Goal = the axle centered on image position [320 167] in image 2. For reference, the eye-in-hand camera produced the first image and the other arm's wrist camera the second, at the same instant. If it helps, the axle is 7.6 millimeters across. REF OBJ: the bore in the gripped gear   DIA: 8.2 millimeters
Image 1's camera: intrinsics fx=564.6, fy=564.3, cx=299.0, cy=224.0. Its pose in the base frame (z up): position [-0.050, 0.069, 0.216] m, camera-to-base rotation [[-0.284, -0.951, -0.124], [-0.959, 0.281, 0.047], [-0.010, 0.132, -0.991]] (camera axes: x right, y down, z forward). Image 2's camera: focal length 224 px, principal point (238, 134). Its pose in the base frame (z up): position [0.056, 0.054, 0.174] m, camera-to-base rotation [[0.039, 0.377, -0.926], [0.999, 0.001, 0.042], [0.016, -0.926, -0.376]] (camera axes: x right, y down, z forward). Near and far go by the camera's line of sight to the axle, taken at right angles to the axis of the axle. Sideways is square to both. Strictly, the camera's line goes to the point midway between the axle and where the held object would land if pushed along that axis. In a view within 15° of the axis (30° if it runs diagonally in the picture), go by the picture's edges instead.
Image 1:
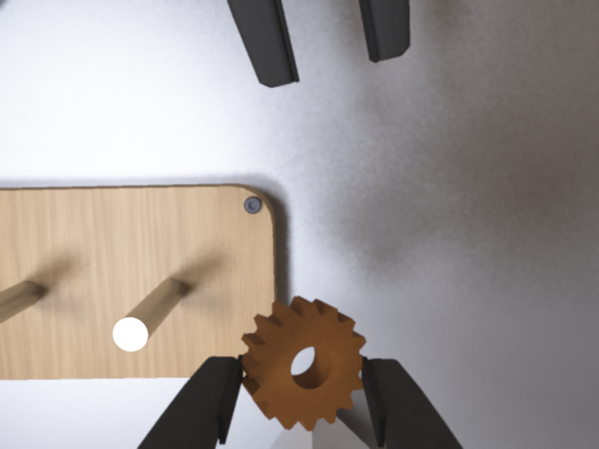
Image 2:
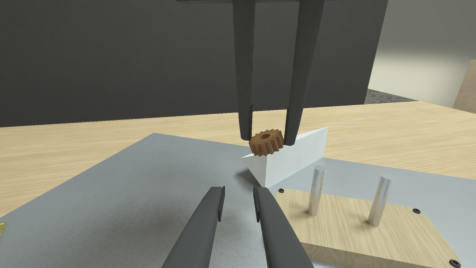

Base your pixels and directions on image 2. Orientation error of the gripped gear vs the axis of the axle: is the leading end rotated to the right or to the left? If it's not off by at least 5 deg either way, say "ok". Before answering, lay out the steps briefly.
Leading end at (268, 147)
10 mm back along its center line: (264, 135)
If it were straight, that would be at (269, 134)
The difference has a component of 4.9 px to the left
At about 1.41 px/mm, that's 4.9 / 1.41 = 3.5 mm
Its back end leans asin(3.5 / 10) = 20° that way, so its leading end points to the right
So: Right
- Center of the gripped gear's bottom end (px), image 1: (295, 355)
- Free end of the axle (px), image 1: (130, 334)
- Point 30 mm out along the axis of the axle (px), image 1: (76, 391)
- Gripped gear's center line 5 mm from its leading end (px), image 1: (304, 362)
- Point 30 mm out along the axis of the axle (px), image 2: (327, 127)
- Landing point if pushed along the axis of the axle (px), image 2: (267, 160)
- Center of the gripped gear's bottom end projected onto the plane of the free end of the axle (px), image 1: (296, 338)
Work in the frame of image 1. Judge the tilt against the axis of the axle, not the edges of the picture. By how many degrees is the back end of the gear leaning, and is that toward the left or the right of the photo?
17°, toward the right.
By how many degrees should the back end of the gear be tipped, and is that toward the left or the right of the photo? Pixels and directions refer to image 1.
17°, toward the left.
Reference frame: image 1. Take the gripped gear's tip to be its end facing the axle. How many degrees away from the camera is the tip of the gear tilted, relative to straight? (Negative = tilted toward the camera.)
13°
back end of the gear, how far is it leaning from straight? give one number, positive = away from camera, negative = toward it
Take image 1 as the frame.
-13°
